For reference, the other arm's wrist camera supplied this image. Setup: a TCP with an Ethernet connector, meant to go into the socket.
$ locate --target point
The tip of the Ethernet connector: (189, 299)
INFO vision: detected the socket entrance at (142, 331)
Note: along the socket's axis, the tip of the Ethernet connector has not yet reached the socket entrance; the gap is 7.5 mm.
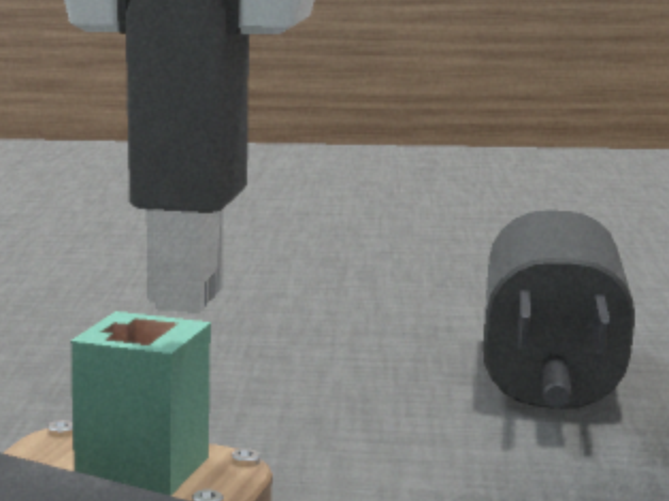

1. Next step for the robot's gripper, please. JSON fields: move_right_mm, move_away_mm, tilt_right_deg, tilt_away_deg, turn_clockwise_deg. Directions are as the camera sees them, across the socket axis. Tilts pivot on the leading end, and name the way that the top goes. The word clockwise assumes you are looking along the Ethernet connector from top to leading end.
{"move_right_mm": -7.0, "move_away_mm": 9.0, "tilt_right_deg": 1, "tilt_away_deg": 3, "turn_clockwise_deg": 5}

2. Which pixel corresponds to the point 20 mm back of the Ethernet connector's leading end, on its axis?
(189, 161)

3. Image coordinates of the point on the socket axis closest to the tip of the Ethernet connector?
(141, 283)

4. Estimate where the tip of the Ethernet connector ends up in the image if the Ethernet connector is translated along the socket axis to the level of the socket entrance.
(189, 349)
